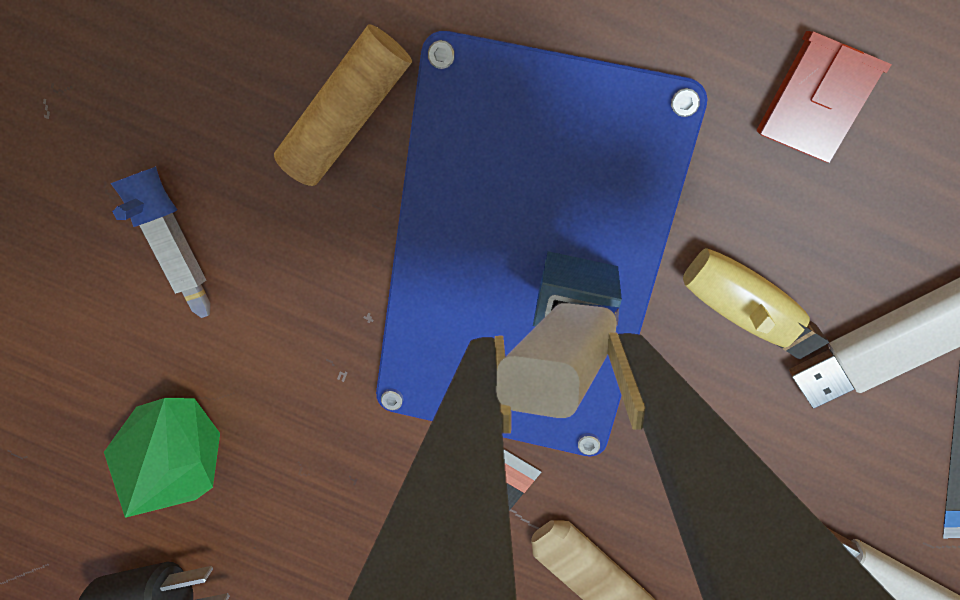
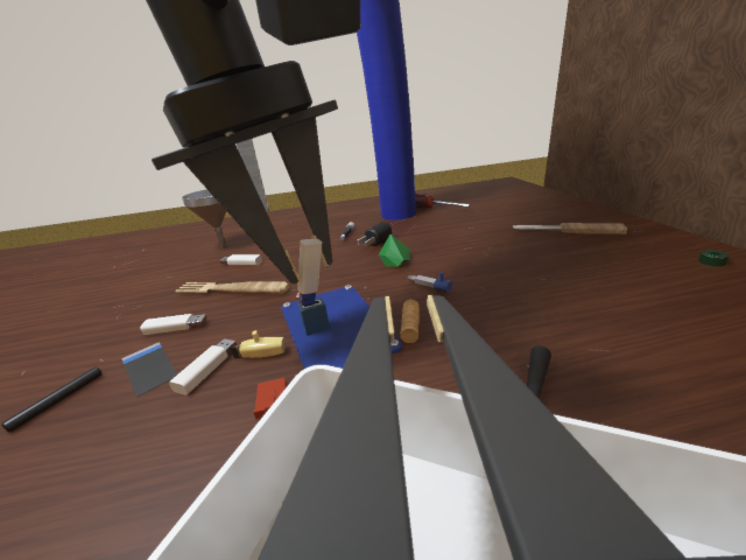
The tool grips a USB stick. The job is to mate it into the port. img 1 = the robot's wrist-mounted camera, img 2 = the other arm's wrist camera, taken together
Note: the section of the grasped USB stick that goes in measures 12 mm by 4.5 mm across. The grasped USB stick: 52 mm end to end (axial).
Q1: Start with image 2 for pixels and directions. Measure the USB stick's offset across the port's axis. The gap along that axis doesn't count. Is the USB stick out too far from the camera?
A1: No

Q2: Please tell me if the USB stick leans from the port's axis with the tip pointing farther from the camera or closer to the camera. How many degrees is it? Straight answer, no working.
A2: 4.2 degrees farther

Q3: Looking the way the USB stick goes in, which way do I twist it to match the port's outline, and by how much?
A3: Clockwise, 10.4°

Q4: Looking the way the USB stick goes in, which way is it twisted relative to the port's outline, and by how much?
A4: Counterclockwise, 10.4°

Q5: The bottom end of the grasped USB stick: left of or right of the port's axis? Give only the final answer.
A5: left

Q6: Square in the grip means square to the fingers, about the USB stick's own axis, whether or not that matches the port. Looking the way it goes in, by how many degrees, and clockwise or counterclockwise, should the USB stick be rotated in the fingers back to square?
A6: It should be rotated 2.9° counterclockwise back to square.

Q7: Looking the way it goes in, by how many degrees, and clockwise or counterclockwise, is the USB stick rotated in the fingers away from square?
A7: It's rotated 2.9° clockwise away from square.

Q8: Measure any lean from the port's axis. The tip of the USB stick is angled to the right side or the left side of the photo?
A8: It is angled to the left side.

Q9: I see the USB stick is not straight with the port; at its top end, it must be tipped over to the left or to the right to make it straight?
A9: It must be tipped to the left.

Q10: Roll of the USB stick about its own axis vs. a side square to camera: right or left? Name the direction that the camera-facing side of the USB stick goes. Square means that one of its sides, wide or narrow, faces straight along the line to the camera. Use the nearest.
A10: right
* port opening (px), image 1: [576, 313]
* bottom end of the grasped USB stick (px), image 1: [593, 313]
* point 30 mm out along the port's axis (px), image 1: [574, 371]
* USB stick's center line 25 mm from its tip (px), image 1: [570, 343]
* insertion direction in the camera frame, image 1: [0.14, -0.38, 0.91]
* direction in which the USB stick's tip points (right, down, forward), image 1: [0.33, -0.23, 0.92]
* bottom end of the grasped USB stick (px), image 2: [306, 303]
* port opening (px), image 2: [311, 303]
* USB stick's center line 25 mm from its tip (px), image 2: [308, 275]
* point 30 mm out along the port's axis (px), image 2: [304, 269]
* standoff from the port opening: 3 mm
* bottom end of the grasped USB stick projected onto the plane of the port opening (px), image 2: [307, 306]
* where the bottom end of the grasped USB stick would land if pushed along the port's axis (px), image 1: [593, 308]

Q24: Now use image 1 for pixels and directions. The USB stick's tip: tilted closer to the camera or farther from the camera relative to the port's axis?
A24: farther

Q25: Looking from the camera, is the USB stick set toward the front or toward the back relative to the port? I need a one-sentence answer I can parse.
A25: It is set toward the front.

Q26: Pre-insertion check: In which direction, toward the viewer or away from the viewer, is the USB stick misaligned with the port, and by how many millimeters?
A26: Toward the viewer, 1 mm
